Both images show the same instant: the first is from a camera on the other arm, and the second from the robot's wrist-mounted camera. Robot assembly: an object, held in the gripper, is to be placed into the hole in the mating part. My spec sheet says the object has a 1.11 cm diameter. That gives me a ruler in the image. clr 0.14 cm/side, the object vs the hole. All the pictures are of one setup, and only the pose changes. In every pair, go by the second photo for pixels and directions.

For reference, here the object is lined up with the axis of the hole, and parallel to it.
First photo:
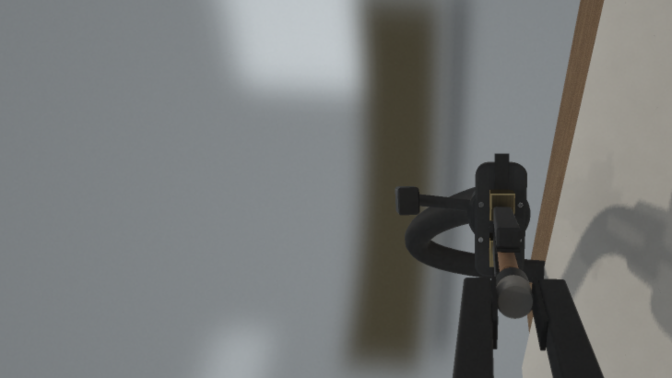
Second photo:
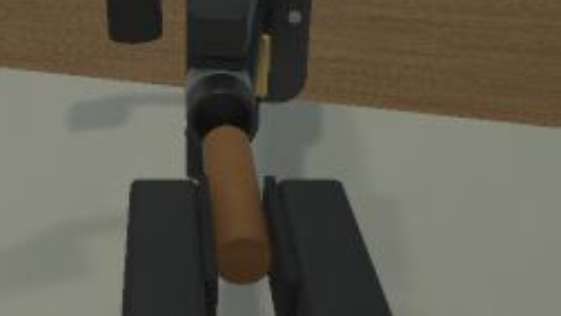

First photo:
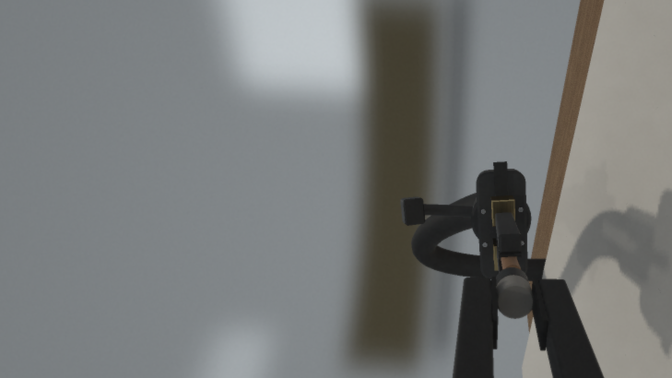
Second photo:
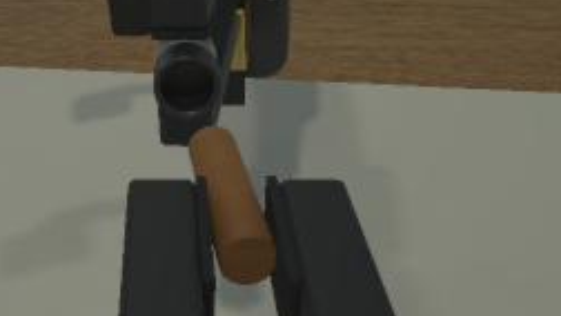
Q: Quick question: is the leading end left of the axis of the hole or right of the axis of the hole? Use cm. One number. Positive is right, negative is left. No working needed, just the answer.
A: 0.46

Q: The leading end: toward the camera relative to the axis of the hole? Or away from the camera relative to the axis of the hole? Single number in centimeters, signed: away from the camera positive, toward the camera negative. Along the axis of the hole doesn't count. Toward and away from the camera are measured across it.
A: 0.30
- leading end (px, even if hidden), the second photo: (211,146)
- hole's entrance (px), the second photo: (187,88)
